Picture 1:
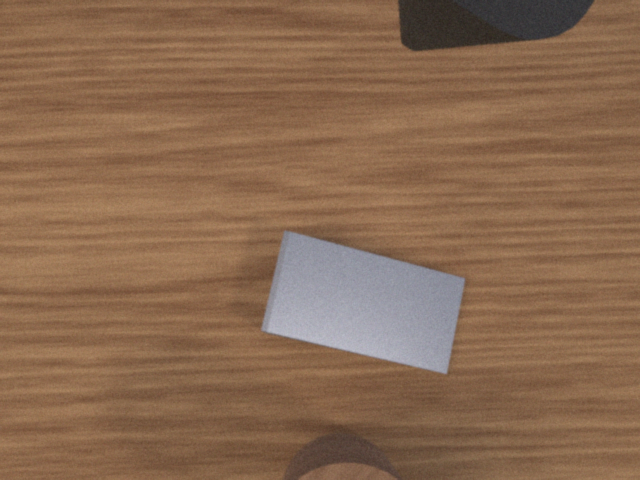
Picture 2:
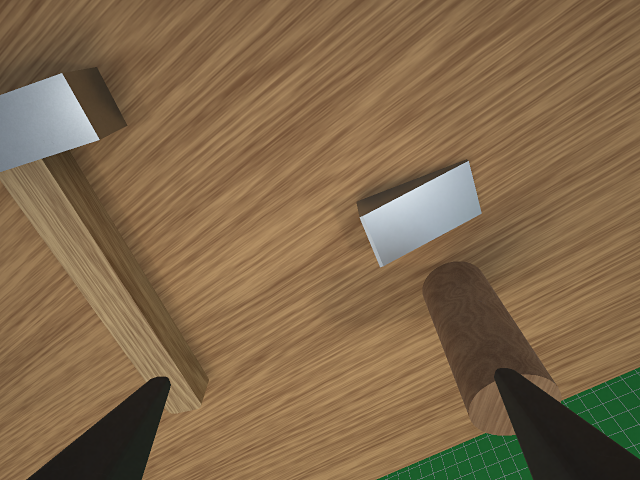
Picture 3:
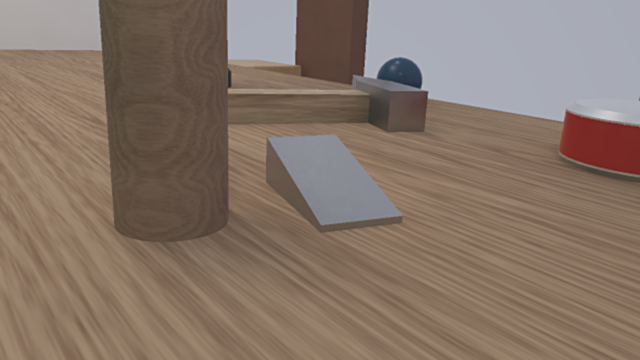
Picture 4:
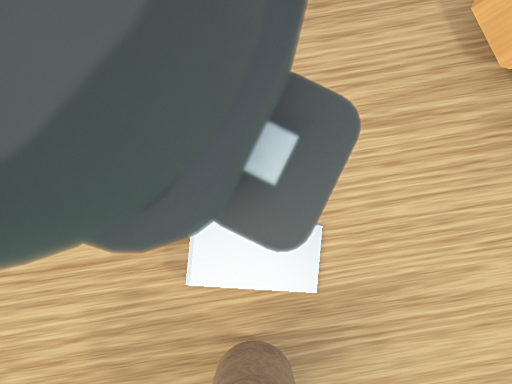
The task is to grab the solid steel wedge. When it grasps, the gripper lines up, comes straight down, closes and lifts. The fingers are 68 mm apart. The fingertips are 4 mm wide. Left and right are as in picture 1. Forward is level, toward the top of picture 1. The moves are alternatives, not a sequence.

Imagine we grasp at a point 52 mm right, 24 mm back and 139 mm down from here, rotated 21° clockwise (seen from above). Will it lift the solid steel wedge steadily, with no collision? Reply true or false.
false

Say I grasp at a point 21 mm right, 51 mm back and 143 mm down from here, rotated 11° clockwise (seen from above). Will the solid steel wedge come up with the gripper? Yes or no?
No
